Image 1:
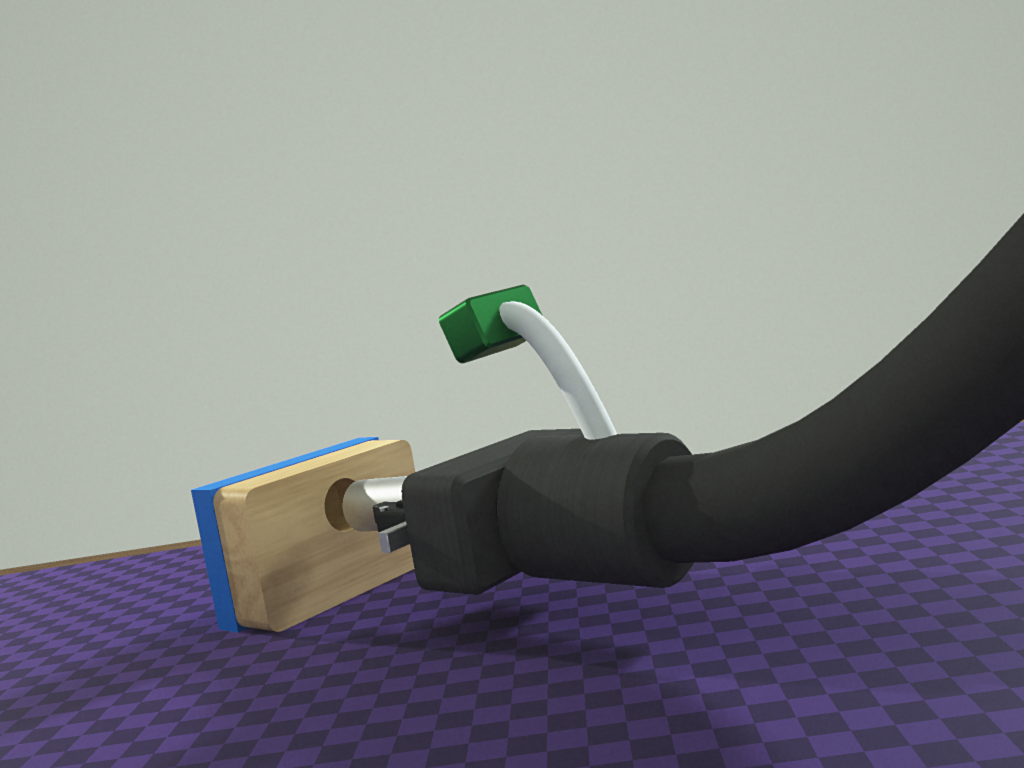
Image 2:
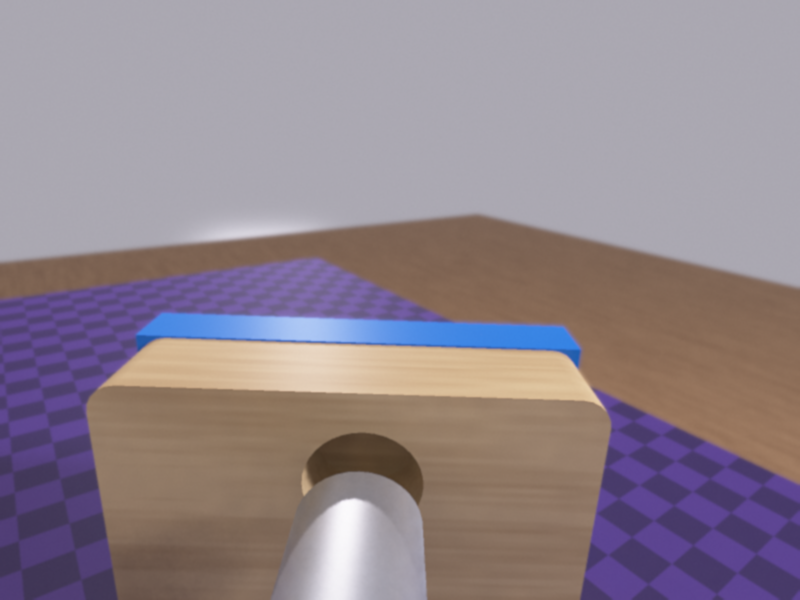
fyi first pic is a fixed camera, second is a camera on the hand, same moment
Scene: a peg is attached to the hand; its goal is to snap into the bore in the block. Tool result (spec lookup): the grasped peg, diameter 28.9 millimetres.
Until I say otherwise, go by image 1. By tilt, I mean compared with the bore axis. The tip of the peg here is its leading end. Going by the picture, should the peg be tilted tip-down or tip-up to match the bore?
tip-up

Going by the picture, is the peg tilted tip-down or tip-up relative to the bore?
tip-down

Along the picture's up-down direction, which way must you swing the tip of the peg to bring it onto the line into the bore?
Upward
